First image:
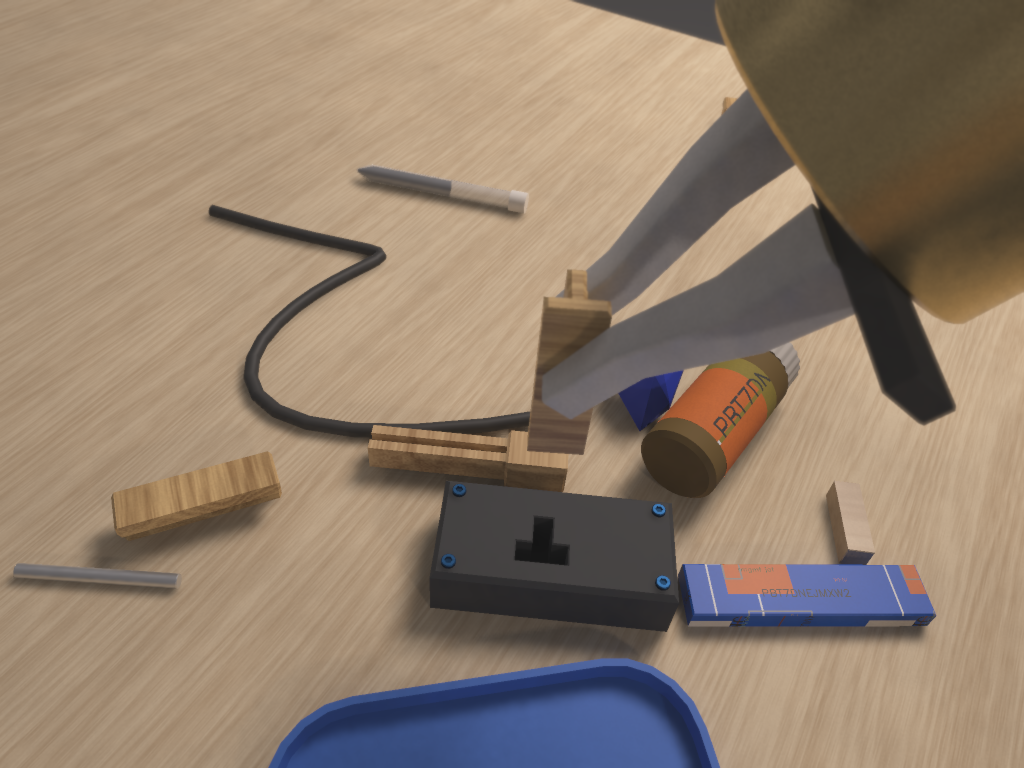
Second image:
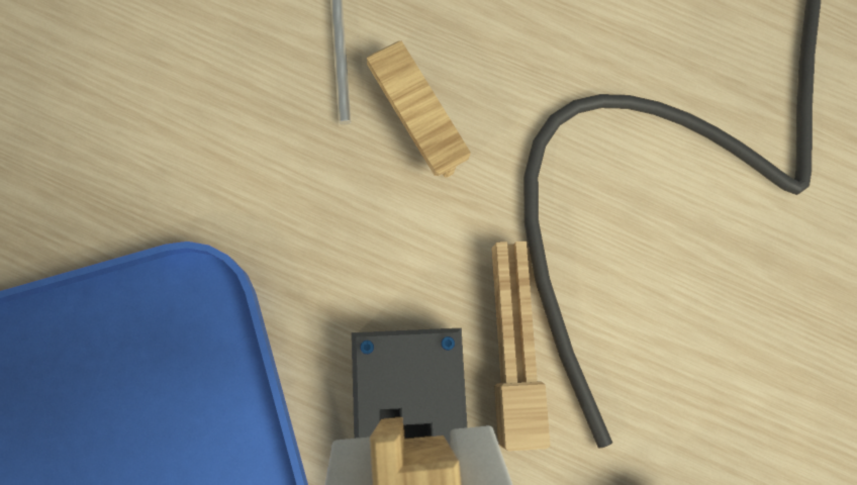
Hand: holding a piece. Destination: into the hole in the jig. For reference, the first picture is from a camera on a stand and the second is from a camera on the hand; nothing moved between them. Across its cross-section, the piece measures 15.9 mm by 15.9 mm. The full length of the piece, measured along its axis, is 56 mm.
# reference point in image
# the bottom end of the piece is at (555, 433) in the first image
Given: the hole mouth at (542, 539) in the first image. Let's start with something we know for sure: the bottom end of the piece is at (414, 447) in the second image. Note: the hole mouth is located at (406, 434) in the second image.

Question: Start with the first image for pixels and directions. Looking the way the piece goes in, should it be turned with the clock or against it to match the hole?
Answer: With it
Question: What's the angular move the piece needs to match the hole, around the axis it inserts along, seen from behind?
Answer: 2.1 degrees clockwise
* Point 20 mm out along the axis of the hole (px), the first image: (547, 505)
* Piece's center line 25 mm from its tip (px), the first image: (564, 375)
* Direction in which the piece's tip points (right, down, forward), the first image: [-0.06, 0.66, 0.75]
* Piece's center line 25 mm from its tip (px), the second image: (414, 458)
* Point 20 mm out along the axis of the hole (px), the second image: (408, 439)
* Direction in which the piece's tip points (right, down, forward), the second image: [-0.03, 0.20, 0.98]
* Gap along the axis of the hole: 55.8 mm
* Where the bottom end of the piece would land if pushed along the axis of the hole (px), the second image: (405, 430)
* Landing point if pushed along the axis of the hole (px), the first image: (538, 539)
